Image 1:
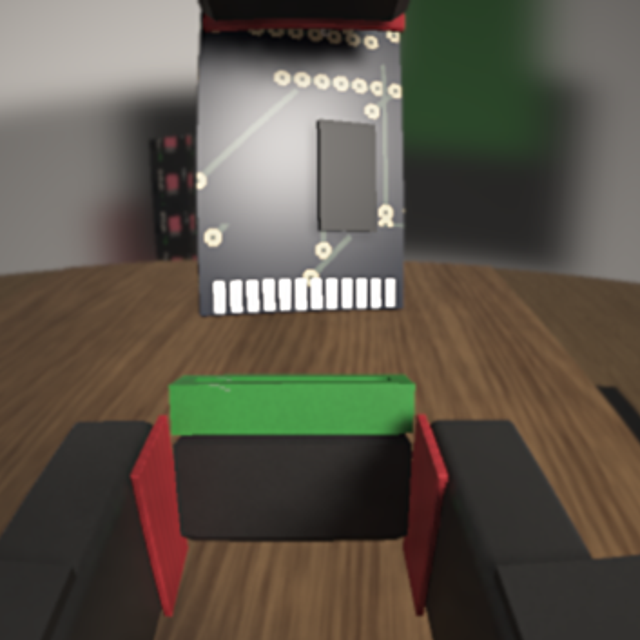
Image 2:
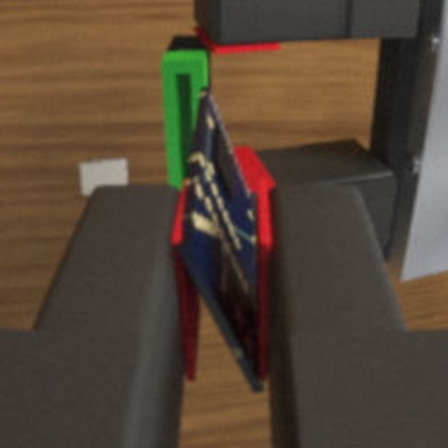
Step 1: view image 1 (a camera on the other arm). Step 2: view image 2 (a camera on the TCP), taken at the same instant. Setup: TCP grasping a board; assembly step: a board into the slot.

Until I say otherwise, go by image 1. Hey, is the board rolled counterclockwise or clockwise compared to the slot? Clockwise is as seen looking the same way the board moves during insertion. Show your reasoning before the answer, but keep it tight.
Across its leading end, its midline runs from (199, 316) to (400, 309)
Matched to the slot, that would run from (201, 315) to (411, 310)
So it's rolled about 19° counterclockwise
So: counterclockwise
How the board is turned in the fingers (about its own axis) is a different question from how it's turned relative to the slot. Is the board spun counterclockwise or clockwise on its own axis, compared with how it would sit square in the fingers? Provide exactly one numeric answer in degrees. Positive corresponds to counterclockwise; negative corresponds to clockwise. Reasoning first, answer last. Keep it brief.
Across its leading end, its midline runs from (199, 316) to (400, 309)
Square in the fingers, that would run from (201, 315) to (411, 310)
So it's rolled about 19° counterclockwise
So: 19
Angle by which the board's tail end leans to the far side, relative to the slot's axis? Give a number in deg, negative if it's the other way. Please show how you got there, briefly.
If it were straight, the board would be seen about 88° from end-on
It's seen about 87° from end-on
Its tail end leans 88 - 87 = 1° to the near side, so its leading end points to the far side
So: -1
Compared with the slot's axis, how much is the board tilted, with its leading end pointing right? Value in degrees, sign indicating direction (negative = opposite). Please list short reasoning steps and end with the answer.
Leading end at (305, 311)
30 mm back along its center line: (303, 79)
If it were straight, that would be at (307, 81)
The difference has a component of 4.3 px left
At about 8.01 px/mm, that's 4.3 / 8.01 = 0.5 mm
Its tail end leans asin(0.5 / 30) = 1° that way, so its leading end points right
So: 1
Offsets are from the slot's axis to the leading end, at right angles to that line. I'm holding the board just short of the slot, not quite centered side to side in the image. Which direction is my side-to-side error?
Rightward.
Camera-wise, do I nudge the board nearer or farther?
farther
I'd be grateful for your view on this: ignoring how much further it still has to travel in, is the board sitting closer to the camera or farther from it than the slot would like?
closer
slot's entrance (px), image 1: (292, 378)
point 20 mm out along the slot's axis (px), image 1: (291, 237)
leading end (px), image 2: (227, 144)
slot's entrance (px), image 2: (185, 134)
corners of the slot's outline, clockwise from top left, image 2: (175, 73), (190, 73), (195, 190), (181, 190)
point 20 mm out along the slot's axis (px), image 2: (176, 178)
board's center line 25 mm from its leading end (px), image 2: (226, 212)
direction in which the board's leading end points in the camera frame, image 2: [-0.07, -0.52, 0.85]
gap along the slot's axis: 9.9 mm
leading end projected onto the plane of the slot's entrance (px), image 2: (228, 125)
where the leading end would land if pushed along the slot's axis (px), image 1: (306, 389)
